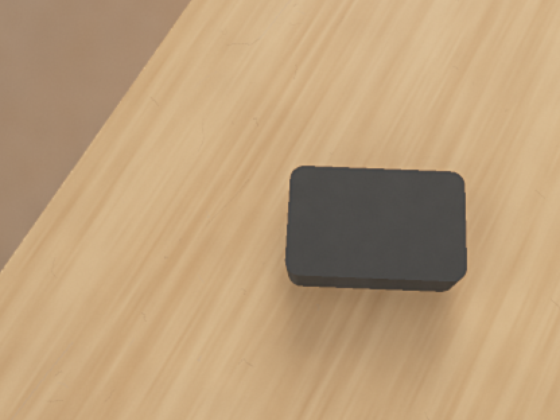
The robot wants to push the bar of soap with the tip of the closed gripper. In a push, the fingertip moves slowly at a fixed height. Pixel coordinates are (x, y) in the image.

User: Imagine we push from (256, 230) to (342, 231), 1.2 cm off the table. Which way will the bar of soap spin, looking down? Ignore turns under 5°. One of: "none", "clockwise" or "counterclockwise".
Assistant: none

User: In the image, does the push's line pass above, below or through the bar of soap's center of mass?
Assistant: Through it

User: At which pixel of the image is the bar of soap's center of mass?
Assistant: (374, 229)

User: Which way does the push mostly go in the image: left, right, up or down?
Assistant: right
